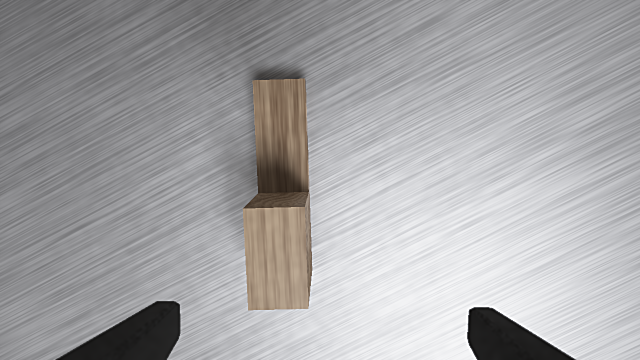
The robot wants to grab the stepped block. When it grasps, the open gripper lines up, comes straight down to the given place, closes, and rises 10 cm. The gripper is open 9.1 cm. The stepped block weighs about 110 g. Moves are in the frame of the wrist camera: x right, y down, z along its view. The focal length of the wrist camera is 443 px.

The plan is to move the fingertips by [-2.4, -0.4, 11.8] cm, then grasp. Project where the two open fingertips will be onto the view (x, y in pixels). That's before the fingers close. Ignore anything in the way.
[202, 248] and [358, 251]

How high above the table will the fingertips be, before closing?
6.1 cm

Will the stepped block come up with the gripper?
Yes.
